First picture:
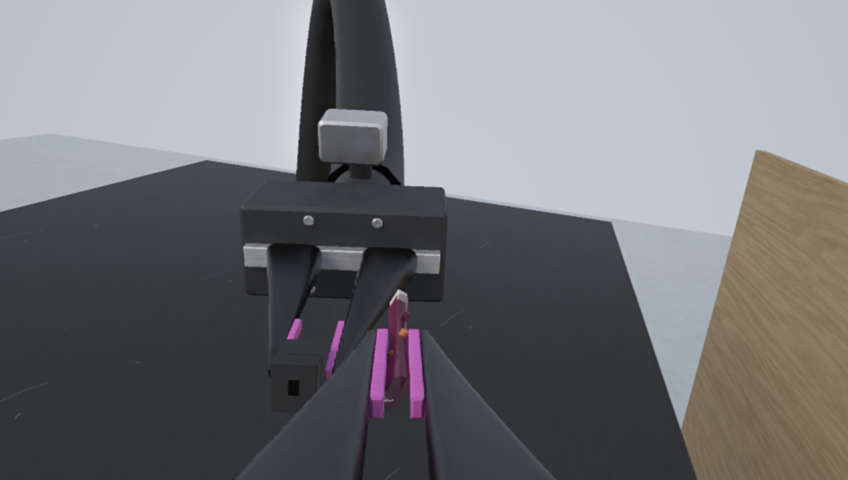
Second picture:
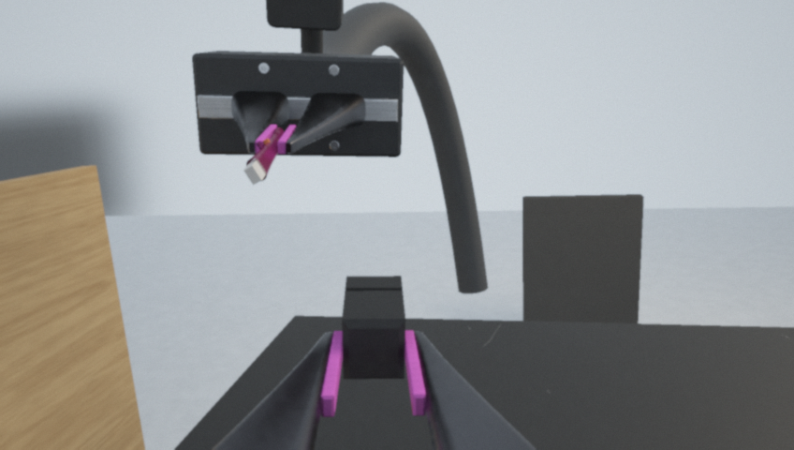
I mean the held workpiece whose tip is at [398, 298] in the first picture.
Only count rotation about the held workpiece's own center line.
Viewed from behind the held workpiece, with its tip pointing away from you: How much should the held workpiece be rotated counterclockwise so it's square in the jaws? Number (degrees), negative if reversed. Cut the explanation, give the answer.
30
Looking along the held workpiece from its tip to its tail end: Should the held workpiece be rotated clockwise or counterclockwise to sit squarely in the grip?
clockwise
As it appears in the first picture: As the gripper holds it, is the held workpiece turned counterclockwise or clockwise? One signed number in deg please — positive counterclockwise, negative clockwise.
-30
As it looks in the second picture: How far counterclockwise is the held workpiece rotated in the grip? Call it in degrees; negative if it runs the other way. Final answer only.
30
